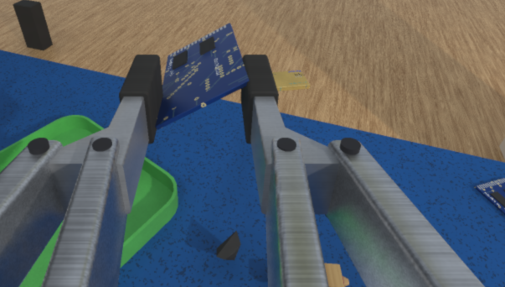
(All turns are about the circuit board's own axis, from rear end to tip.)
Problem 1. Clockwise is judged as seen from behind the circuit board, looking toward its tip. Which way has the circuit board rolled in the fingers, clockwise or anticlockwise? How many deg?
28° anticlockwise
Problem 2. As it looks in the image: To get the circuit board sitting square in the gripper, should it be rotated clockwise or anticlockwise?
Clockwise
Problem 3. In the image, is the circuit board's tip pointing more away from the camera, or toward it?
Away
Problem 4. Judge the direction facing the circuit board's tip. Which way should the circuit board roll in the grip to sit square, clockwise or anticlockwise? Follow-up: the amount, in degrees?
28° anticlockwise
